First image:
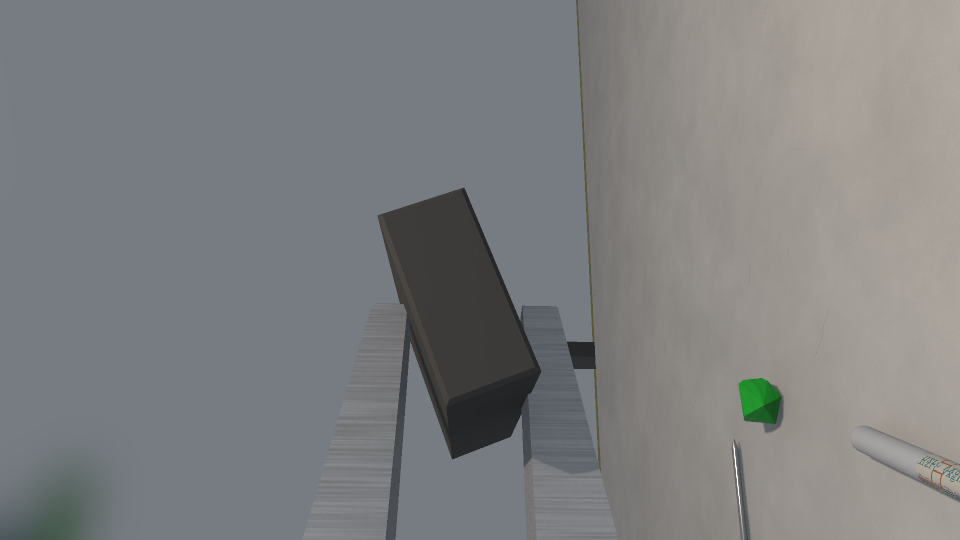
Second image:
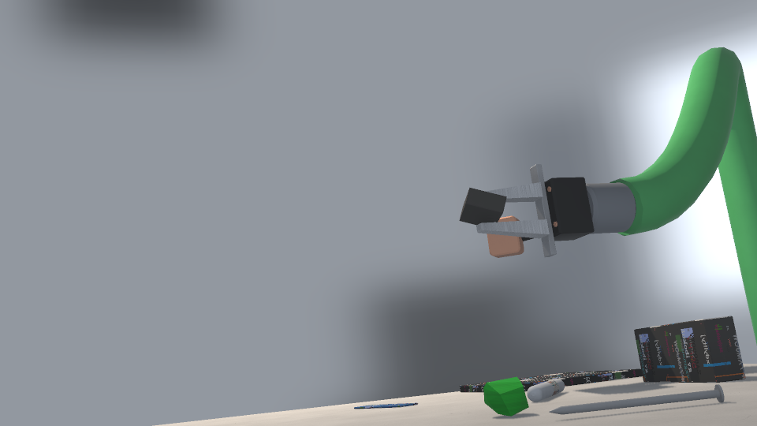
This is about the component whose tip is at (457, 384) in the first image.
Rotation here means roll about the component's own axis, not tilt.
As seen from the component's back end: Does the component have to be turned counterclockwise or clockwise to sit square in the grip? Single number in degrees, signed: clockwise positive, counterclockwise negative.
21.3
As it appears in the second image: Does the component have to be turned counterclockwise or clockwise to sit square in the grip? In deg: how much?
21.3 degrees counterclockwise
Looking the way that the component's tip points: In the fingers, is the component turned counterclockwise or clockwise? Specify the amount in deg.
21.3 degrees counterclockwise
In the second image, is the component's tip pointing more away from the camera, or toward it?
toward
